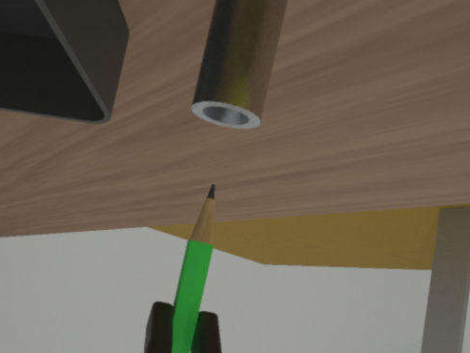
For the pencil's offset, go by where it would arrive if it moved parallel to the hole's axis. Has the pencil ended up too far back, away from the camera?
Yes
